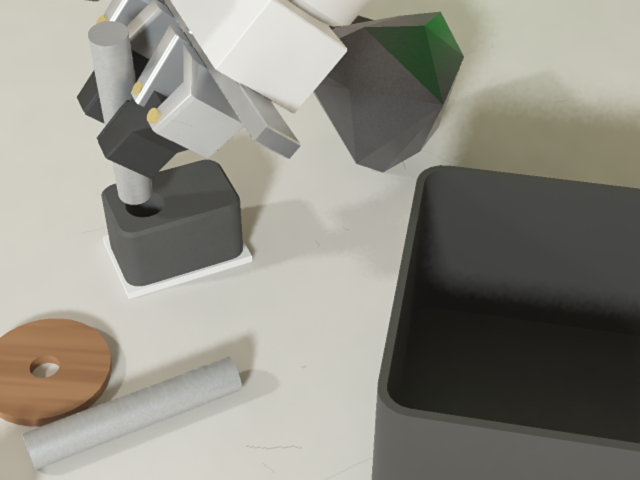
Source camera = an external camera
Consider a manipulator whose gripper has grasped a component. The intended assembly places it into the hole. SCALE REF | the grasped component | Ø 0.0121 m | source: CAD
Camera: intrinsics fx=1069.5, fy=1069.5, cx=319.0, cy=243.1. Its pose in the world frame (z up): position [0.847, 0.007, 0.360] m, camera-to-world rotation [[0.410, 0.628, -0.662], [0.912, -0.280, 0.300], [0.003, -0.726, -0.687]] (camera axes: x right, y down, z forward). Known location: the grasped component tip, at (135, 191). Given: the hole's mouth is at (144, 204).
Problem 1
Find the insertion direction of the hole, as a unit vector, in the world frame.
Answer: [0.00, 0.00, -1.00]
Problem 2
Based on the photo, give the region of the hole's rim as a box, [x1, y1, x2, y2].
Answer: [125, 191, 164, 217]
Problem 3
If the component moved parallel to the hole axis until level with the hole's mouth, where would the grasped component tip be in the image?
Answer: (138, 211)
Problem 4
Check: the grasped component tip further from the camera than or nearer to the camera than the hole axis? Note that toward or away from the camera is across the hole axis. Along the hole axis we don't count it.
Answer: Nearer
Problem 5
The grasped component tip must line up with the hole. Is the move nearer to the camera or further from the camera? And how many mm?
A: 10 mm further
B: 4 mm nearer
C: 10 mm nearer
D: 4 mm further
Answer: D
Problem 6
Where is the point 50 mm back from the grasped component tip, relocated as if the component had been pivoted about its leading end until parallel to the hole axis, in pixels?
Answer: (117, 73)
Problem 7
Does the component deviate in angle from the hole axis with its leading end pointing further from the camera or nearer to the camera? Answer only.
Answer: Further
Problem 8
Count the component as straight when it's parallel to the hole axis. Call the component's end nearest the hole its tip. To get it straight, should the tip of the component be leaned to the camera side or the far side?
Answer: Lean it 7° to the camera side.
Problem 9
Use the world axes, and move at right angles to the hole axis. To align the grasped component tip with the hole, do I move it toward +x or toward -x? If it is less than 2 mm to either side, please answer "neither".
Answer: -x
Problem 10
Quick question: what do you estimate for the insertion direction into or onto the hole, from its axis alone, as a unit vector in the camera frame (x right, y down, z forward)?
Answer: [0.00, 0.73, 0.69]
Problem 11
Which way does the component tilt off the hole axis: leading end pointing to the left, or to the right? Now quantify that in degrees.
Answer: Right, 1°
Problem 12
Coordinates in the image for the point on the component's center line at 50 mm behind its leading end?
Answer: (116, 84)
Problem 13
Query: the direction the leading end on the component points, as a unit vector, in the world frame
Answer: [-0.11, 0.04, -0.99]
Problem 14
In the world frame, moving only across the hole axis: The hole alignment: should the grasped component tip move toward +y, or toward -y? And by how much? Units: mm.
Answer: +y, 3 mm
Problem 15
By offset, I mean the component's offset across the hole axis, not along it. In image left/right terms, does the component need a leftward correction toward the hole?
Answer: No
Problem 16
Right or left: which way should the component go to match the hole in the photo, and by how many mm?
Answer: Right, 3 mm
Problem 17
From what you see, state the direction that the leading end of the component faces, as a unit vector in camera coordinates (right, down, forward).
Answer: [-0.01, 0.64, 0.77]
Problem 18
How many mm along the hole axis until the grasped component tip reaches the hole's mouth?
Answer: 9 mm
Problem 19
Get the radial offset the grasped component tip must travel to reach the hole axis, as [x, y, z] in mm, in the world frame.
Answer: [-3.1, 3.3, 0.0]
